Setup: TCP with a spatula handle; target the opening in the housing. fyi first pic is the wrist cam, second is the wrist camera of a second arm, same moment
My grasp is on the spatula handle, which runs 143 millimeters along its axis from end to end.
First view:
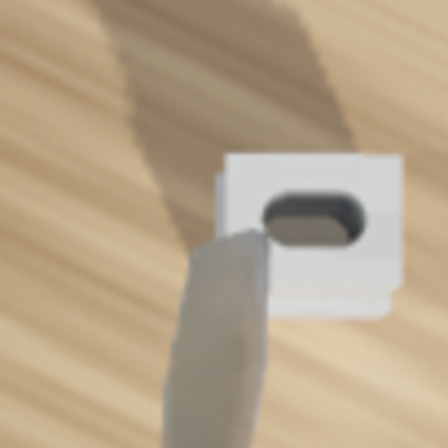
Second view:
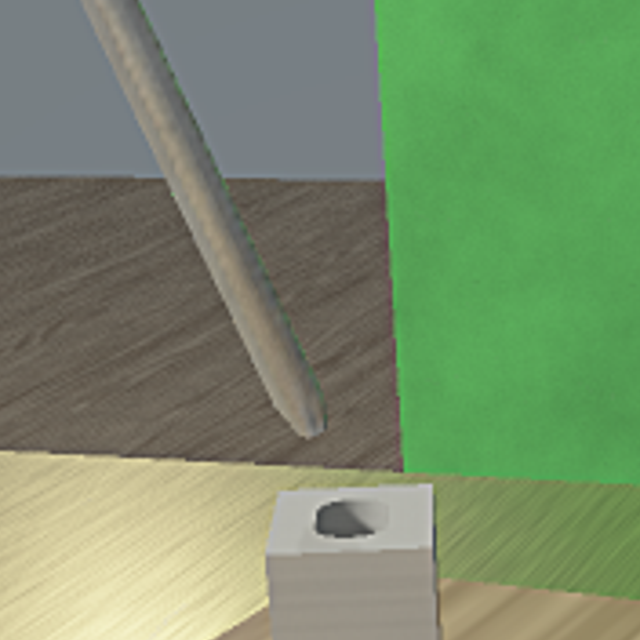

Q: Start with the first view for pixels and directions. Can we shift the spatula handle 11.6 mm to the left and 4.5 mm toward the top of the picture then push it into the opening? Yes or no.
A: No. That move goes the wrong way. Swing the spatula handle's tail end 21° toward the top of the picture, pivoting on its bottom. Twist it 20° clockwise, as seen from its tail end. Shift the spatula handle 11.6 mm to the right and 4.5 mm toward the top of the picture. Then slide it straight in.
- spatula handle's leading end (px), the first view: (230, 245)
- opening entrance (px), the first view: (314, 218)
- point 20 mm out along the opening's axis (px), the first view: (322, 201)
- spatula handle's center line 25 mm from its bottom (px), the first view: (224, 301)
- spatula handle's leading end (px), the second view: (313, 431)
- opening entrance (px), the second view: (352, 518)
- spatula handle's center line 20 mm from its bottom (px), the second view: (237, 270)
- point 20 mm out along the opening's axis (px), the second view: (339, 341)
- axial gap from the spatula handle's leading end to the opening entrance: 7.2 mm
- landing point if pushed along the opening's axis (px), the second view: (317, 490)
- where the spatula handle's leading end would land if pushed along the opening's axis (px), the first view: (231, 249)

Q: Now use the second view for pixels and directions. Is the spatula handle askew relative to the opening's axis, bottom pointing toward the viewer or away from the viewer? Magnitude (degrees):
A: 3° toward

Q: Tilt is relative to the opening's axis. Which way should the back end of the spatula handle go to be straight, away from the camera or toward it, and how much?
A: Toward the camera, 3 degrees.
